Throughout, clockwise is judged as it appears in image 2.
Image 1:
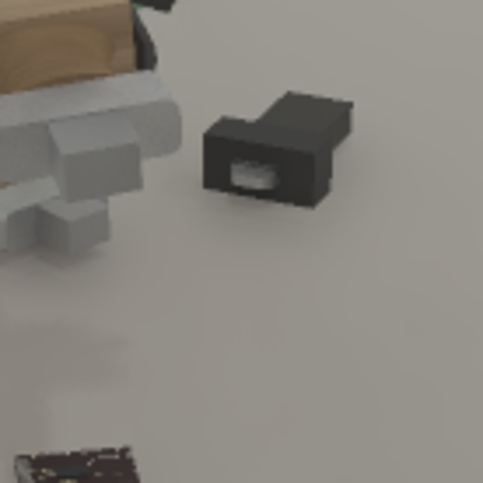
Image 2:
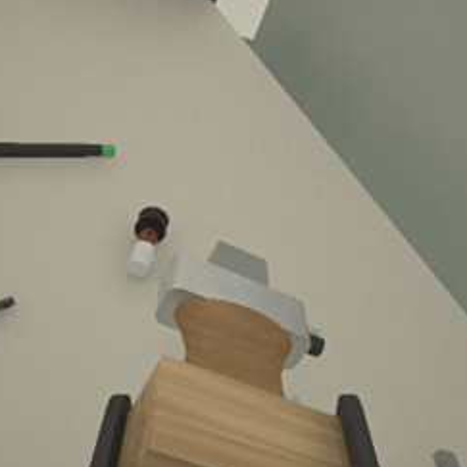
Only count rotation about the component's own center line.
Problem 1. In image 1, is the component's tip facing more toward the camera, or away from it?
Toward
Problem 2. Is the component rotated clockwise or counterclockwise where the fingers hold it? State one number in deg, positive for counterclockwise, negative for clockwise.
-27
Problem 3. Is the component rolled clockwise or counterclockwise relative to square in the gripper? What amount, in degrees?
Clockwise, 27°
